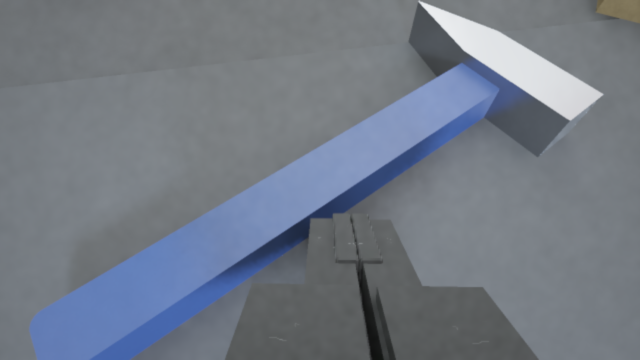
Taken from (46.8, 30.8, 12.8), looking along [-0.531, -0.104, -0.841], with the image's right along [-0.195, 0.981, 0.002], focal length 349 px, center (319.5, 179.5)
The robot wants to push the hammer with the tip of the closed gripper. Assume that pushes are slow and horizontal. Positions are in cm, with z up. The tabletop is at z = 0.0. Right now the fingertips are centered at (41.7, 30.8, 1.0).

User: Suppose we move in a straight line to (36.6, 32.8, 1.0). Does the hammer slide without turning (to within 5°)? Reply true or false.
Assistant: false
